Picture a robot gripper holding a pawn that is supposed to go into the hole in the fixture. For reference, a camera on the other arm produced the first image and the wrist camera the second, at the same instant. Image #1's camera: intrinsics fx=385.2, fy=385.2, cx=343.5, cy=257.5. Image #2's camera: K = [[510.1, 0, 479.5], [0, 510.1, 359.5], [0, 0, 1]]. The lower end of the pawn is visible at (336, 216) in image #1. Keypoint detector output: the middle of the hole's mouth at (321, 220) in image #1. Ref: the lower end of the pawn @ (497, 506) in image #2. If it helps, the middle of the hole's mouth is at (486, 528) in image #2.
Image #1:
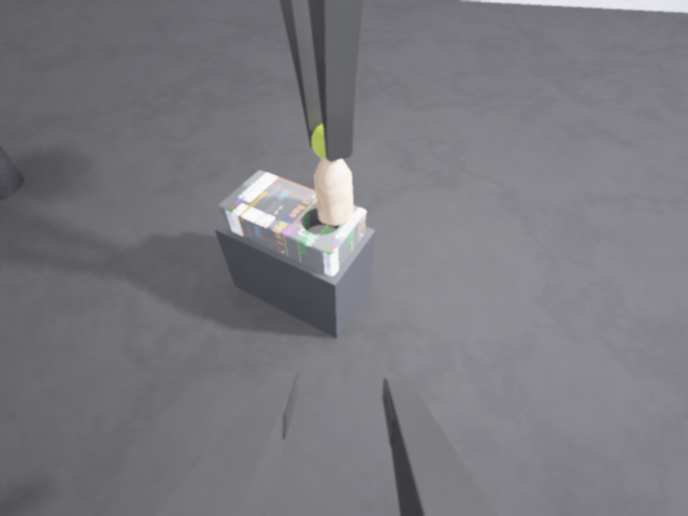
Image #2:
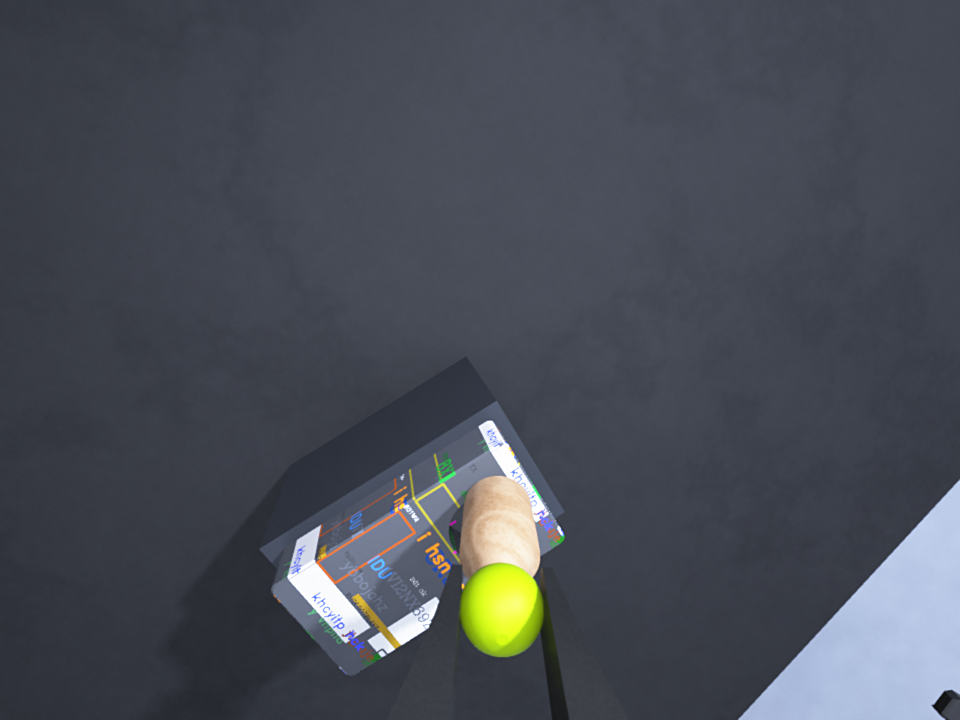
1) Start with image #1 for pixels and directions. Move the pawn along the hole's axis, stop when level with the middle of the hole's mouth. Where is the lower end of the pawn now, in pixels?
(336, 218)
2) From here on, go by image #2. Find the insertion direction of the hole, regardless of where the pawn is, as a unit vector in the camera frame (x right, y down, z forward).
[-0.19, -0.24, 0.95]
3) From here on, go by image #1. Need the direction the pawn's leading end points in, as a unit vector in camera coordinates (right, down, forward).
[0.06, 0.79, 0.61]
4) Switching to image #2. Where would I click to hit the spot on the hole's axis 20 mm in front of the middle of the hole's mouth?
(500, 567)
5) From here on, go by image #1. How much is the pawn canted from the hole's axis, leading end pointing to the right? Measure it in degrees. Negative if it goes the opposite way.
3
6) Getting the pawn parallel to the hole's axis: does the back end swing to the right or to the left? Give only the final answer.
right
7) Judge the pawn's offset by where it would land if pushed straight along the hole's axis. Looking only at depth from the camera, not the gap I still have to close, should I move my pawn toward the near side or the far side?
Toward the near side.
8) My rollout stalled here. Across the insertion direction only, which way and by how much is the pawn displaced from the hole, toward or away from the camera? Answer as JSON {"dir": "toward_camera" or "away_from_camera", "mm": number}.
{"dir": "away_from_camera", "mm": 1}
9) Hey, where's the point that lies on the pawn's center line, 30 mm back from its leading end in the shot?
(332, 171)
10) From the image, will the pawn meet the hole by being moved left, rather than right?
Yes
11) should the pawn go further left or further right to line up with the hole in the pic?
further left
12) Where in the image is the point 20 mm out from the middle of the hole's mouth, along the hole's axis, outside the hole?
(319, 195)
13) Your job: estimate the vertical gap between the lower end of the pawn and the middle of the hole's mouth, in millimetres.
2 mm
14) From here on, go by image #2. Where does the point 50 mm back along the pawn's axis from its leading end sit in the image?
(501, 617)
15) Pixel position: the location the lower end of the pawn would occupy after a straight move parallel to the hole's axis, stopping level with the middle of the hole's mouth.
(496, 503)
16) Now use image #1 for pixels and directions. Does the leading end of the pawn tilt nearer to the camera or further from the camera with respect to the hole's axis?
nearer
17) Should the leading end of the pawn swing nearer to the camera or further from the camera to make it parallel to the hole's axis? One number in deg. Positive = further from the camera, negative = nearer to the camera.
12
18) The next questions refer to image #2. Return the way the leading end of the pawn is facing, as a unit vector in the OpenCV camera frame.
[0.01, -0.20, 0.98]
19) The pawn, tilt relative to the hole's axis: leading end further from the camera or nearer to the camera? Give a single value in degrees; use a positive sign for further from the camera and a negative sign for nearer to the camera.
6
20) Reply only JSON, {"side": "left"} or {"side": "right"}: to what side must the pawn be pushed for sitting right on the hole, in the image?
{"side": "left"}
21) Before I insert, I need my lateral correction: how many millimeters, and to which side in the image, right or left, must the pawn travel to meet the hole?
6 mm, left
